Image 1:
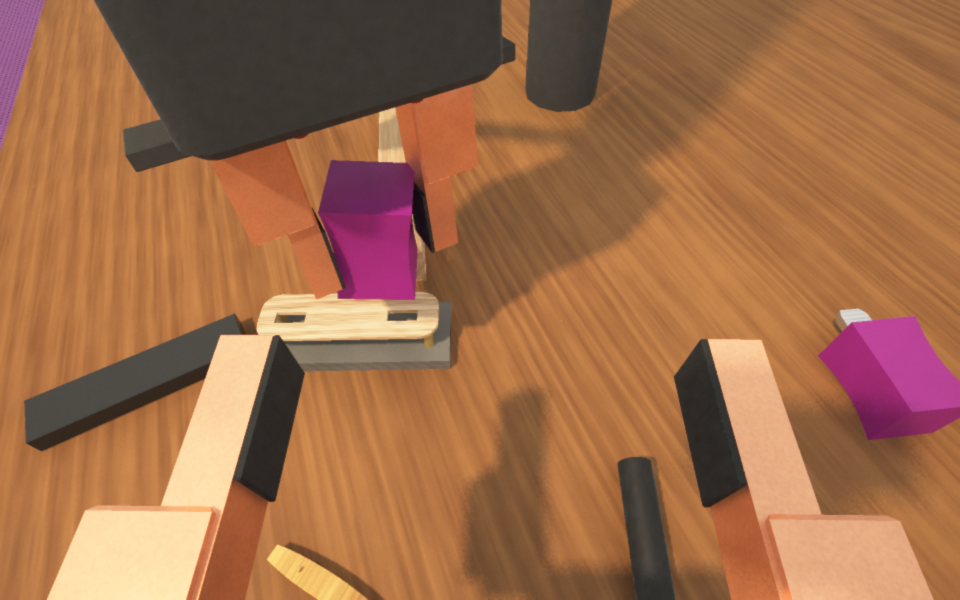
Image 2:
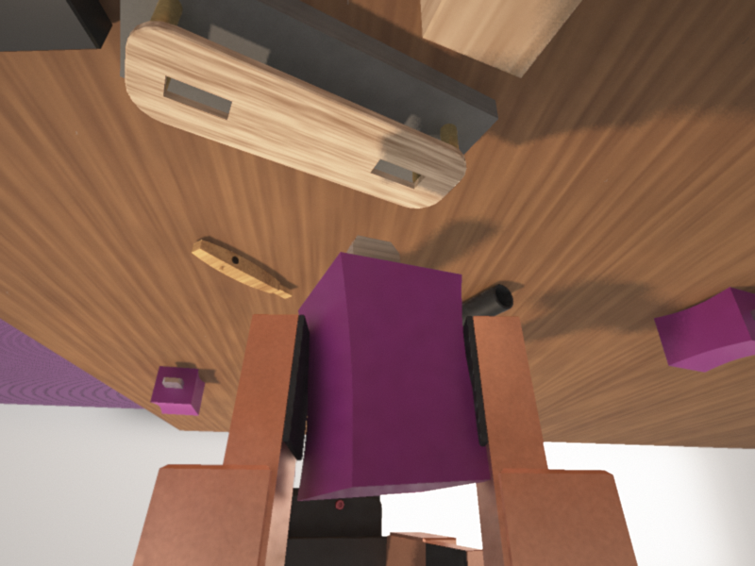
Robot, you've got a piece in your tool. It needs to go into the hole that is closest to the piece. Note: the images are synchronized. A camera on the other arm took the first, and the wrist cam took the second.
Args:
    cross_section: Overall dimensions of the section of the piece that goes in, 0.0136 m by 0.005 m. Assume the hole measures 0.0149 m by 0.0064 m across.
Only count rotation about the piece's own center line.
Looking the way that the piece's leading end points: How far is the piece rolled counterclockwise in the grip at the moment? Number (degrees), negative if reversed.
-26

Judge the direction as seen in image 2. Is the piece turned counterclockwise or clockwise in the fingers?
Clockwise

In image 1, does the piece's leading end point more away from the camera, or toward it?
Away
